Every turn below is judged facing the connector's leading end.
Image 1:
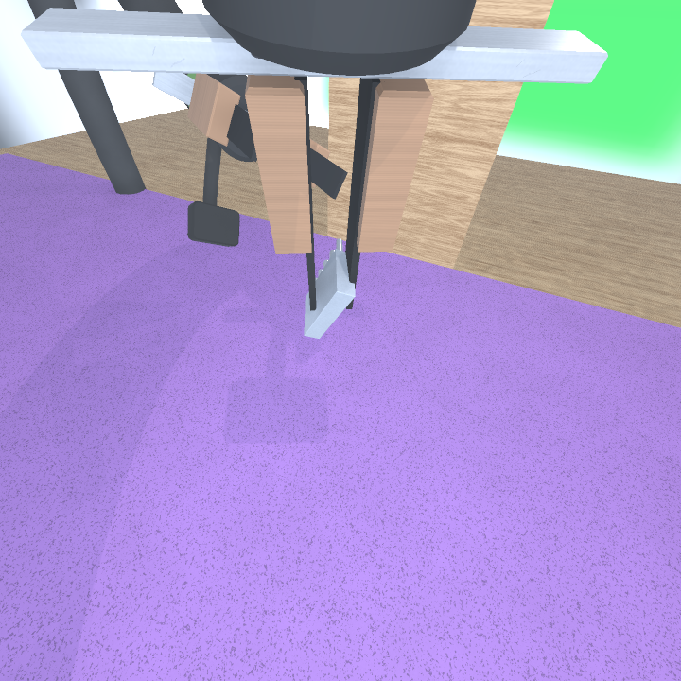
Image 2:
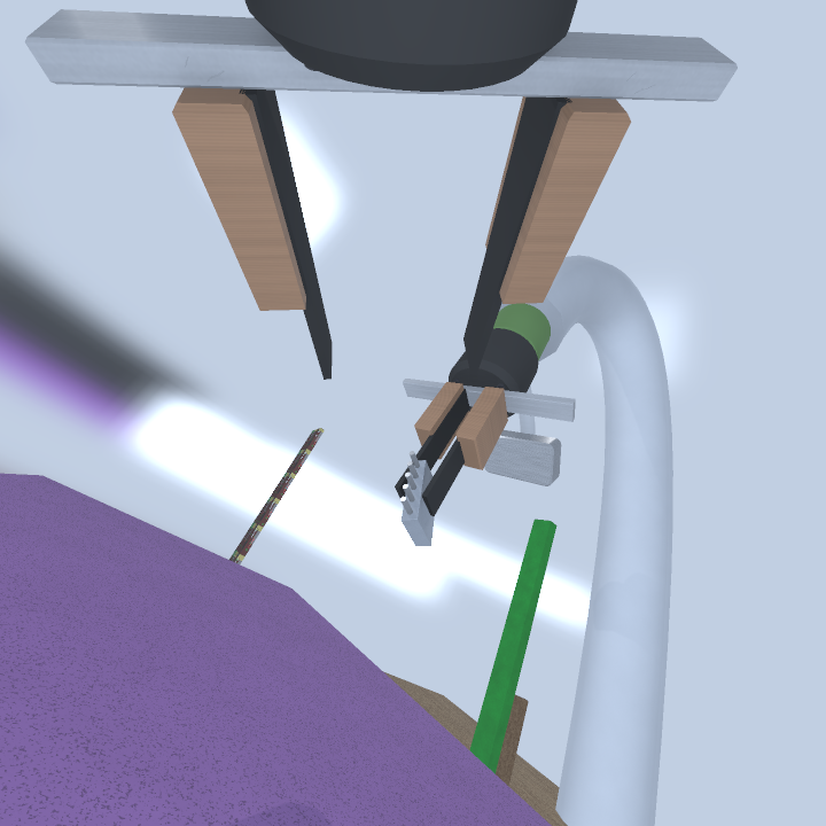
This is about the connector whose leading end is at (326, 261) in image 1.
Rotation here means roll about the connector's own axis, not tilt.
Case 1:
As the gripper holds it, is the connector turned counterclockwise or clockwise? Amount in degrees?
counterclockwise, 23°
